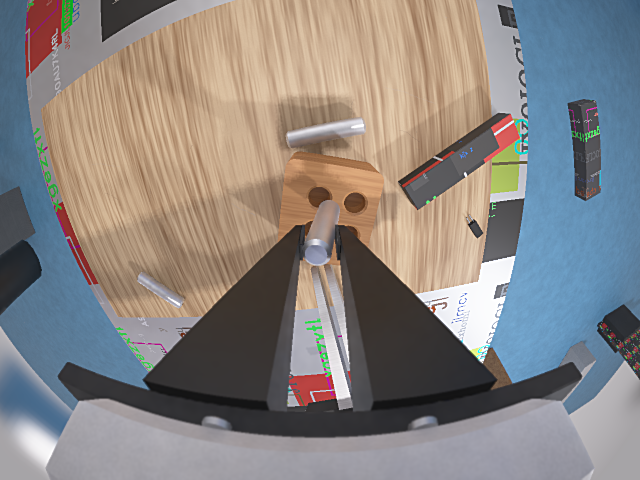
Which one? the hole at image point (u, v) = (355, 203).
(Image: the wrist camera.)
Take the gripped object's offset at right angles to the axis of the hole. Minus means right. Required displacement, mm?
-16.4 mm

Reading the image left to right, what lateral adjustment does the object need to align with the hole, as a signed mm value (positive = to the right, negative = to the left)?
+16.4 mm
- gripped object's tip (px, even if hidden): (329, 209)
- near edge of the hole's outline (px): (352, 193)
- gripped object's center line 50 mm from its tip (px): (318, 247)
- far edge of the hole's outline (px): (357, 213)
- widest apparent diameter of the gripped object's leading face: 16 px
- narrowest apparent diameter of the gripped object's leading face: 14 px
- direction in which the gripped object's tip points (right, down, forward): [0.13, -0.45, 0.88]
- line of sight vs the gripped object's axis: 21 degrees
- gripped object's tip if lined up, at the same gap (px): (356, 207)
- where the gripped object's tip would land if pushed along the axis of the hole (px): (329, 205)
